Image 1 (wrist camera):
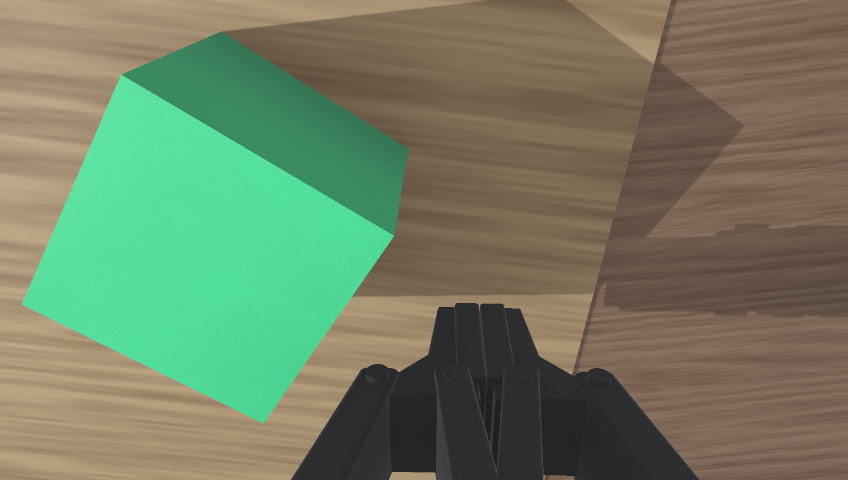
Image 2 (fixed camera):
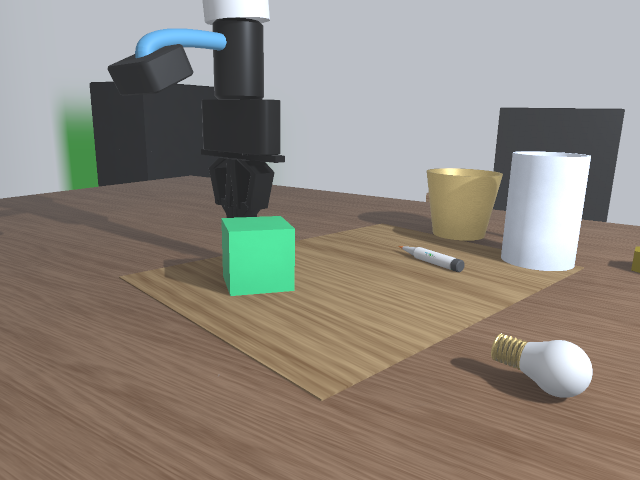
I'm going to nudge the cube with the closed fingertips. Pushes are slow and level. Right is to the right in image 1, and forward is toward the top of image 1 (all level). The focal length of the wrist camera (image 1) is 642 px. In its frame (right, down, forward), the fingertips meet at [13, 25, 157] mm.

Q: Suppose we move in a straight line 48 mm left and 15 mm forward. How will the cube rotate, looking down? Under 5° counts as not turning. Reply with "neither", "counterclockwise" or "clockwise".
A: clockwise

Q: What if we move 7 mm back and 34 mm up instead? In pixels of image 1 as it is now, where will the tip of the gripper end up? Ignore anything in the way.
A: [484, 467]

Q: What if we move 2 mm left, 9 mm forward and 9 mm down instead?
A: [468, 291]

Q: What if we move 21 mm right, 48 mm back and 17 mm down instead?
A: [537, 446]

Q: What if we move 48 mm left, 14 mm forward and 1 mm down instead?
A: [278, 288]

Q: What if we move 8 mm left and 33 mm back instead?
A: [443, 445]

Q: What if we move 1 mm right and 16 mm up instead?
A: [485, 384]

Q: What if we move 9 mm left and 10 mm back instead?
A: [441, 374]
